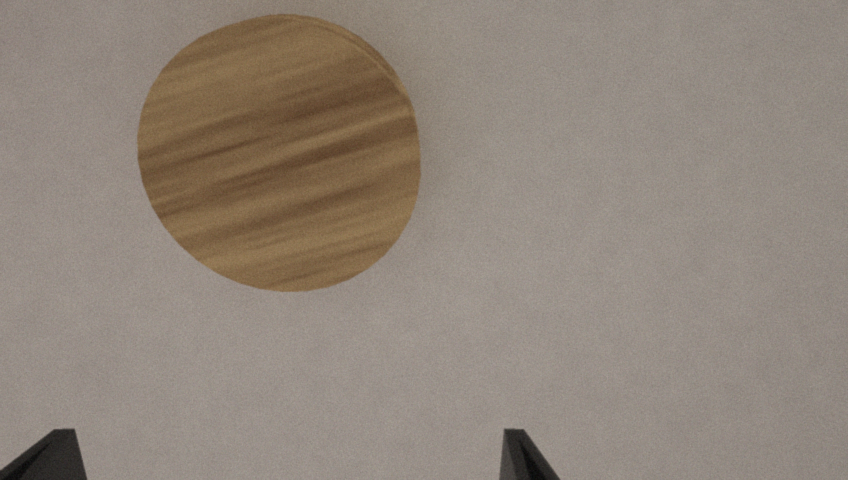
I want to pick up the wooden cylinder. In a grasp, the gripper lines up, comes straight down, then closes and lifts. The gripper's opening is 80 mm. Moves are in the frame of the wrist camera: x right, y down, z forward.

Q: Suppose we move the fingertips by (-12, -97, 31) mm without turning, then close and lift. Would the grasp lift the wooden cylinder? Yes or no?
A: No

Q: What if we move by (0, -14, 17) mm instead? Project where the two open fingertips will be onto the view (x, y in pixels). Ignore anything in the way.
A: (126, 370) and (491, 371)
